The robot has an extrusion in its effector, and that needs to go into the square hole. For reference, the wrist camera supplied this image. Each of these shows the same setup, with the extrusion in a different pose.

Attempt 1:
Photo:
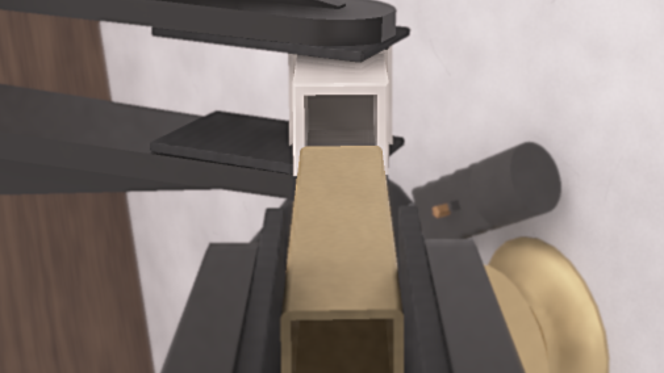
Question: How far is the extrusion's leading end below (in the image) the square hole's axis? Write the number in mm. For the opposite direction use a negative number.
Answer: 0.0
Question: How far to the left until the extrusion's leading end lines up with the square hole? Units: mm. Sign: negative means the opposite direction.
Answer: 0.0
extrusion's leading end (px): (341,185)
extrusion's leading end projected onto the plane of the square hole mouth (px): (341,130)

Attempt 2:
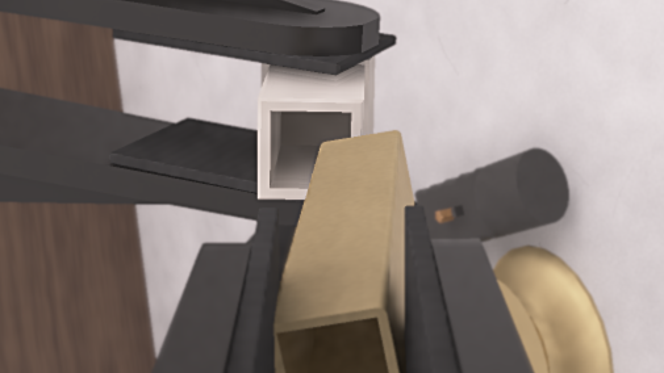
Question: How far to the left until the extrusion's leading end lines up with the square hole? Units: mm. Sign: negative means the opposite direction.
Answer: 7.4
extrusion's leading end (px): (367,174)
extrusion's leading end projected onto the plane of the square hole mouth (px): (367,150)

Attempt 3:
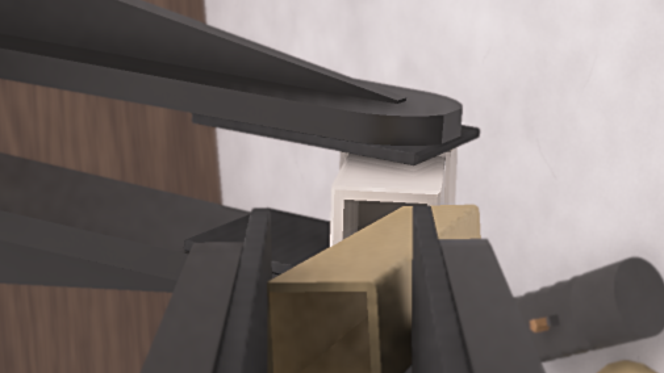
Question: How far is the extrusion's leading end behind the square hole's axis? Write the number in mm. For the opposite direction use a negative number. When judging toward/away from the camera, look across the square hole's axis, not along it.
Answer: -2.1
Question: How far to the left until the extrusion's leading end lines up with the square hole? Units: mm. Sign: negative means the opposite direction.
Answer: 7.0
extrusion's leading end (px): (440,246)
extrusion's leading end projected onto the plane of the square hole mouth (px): (441,238)

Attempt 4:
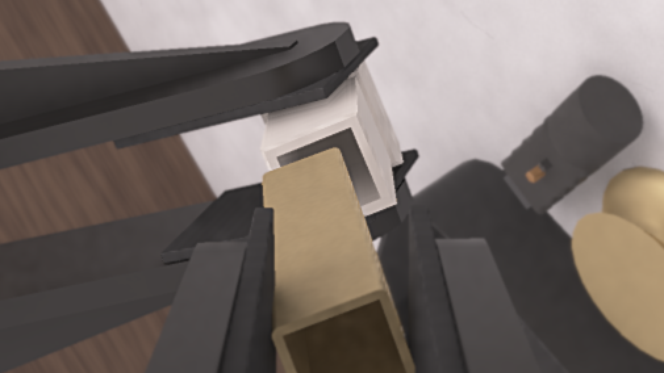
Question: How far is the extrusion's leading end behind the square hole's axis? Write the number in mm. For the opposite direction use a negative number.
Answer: -0.7
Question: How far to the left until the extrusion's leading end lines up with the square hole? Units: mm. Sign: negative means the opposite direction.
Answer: -1.8
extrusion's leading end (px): (313,197)
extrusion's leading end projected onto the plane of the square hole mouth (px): (315,172)

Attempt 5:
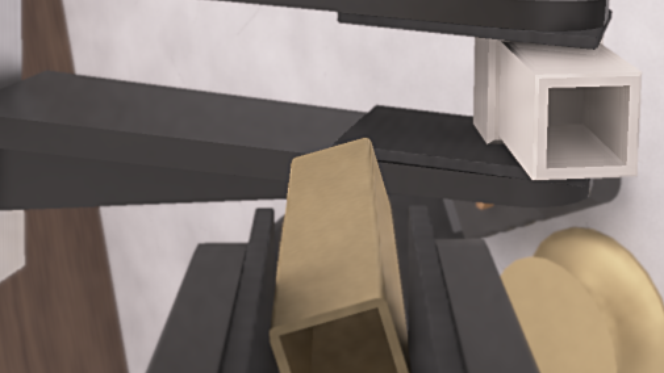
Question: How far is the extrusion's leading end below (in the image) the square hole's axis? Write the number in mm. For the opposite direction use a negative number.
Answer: 5.8
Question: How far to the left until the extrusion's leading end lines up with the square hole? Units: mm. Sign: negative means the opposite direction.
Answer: -31.2
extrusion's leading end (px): (341,185)
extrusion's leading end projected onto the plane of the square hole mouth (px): (340,180)

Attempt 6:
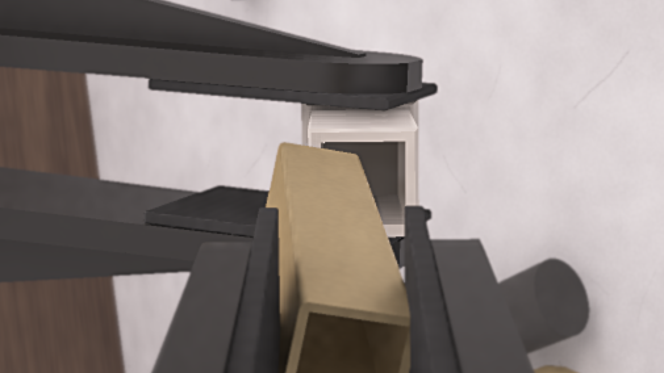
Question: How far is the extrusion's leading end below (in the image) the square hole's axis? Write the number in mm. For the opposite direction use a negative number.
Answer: -0.2
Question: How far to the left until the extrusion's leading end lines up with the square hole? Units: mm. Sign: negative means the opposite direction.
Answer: -6.3
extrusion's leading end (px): (311,187)
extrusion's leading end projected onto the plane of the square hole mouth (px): (312,182)
